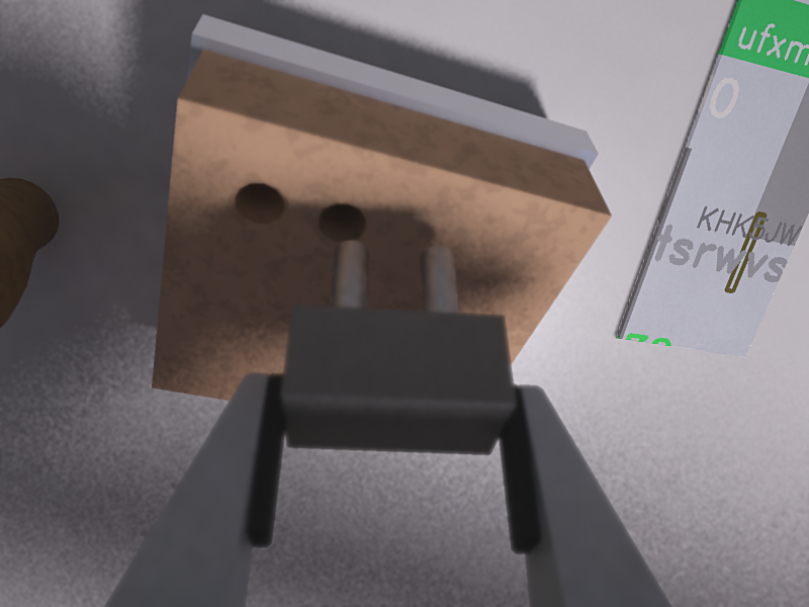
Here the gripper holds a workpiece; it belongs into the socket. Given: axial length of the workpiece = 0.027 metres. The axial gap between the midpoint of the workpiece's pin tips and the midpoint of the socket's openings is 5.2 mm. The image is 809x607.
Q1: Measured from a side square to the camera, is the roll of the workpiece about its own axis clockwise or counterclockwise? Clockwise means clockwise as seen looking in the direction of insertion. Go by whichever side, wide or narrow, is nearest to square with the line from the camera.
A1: clockwise

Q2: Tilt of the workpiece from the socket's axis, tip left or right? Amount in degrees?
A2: 1.0 deg right

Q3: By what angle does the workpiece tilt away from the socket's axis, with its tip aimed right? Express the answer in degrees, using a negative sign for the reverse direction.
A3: 1.0

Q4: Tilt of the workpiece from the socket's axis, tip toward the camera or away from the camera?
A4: toward

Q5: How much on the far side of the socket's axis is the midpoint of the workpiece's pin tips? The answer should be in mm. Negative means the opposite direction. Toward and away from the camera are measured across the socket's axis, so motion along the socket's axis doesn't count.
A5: 2.0

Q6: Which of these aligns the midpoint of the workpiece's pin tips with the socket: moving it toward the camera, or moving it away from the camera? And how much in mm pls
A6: 2.0 mm toward

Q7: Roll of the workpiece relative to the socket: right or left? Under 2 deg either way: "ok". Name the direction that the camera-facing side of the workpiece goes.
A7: left

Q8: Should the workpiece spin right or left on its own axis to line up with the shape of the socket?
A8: right

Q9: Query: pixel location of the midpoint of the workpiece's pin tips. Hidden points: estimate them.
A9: [394, 254]

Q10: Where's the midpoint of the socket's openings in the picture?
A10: [301, 216]

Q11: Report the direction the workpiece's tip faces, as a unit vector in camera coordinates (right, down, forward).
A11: [0.00, -0.79, 0.62]

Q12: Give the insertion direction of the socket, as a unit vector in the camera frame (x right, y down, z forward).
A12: [-0.03, -0.68, 0.73]

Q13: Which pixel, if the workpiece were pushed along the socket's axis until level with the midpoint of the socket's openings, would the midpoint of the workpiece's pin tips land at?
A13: [393, 232]
